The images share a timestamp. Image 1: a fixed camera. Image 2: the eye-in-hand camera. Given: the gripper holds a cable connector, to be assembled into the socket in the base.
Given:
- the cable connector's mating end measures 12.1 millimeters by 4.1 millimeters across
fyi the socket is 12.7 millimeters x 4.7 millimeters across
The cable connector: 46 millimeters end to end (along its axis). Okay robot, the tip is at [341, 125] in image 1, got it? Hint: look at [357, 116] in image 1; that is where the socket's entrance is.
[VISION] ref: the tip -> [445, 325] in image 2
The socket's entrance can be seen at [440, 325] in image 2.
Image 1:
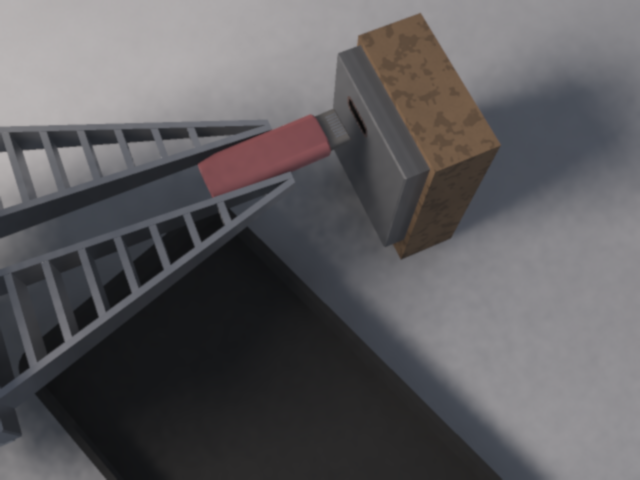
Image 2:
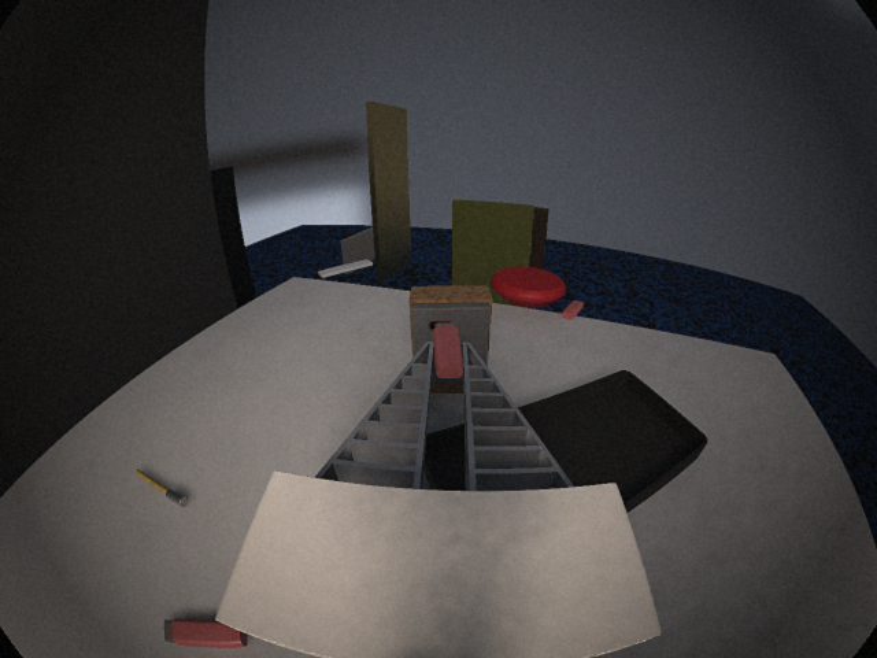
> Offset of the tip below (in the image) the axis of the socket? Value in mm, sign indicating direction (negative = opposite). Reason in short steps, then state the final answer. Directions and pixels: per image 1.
Tip at [341, 125], socket at [357, 116]
Gap along the axis ≈ 7.1 mm
Pushed straight in, it lands at [362, 117]
Its miss has a component of 2.7 px down in the image
Scale that way ≈ 3.18 px/mm
Offset = 2.7 / 3.18 = 0.8 mm
Final answer: 0.8
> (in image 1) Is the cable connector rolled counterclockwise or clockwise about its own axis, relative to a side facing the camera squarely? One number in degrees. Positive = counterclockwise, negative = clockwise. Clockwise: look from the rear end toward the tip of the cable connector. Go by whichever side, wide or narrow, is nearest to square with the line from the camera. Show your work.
Across its tip, its midline runs from [333, 110] to [350, 141]
Square to the camera, that would run from [334, 107] to [349, 143]
So it's rolled about 24° counterclockwise
Final answer: 24
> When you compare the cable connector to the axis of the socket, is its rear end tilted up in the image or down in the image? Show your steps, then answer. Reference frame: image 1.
Tip at [341, 125]
30 mm back along its center line: [254, 162]
If it were straight, that would be at [252, 159]
The difference has a component of 3.0 px down in the image
At about 3.31 px/mm, that's 3.0 / 3.31 = 0.9 mm
Its rear end leans asin(0.9 / 30) = 2° that way, so its tip points up in the image
Final answer: Down
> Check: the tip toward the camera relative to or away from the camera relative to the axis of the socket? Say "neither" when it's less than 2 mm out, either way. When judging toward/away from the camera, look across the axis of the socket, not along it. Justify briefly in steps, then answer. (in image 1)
Image 1: tip at [341, 125], socket at [357, 116]
Image 2: tip at [445, 325], socket at [440, 325]
Let g be the gap along the axis, d the offset away from image 1's camera, and s the offset downward in image 1
s ≈ 0.8 mm
In image 1 it looks 5.5 mm out along the axis: 0.96 g + 0.28 d = 5.5
In image 2 it looks 0.1 mm out along the axis: 0.49 g + 0.78 d + 0.39 s = 0.1
Solving: g = 7.1 mm, d = -4.7 mm
Final answer: Toward
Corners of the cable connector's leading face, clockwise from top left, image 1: [333, 106], [351, 138], [349, 144], [332, 113]
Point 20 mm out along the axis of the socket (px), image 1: [300, 138]
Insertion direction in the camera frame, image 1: [0.91, -0.38, 0.17]
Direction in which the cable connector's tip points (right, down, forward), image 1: [0.89, -0.40, 0.19]
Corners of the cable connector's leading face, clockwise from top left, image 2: [434, 322], [455, 322], [455, 328], [434, 328]
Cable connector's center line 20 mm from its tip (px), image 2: [446, 343]
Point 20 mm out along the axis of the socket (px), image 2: [440, 342]
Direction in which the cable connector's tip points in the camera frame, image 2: [-0.03, -0.49, 0.87]
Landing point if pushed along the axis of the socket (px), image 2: [444, 320]
